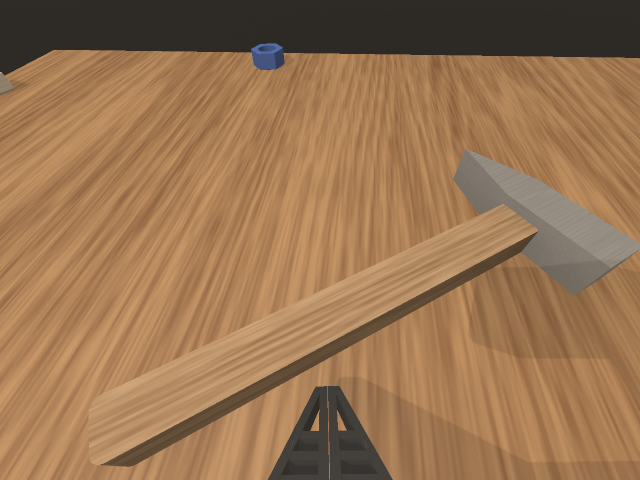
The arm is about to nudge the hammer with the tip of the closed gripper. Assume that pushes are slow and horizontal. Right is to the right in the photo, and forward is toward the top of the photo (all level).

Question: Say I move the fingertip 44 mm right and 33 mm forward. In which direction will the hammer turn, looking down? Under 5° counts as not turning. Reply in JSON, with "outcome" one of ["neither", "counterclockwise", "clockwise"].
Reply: {"outcome": "neither"}

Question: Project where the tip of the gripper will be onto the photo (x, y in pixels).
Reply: (441, 295)

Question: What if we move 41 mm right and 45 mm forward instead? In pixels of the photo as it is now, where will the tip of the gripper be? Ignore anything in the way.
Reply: (426, 268)
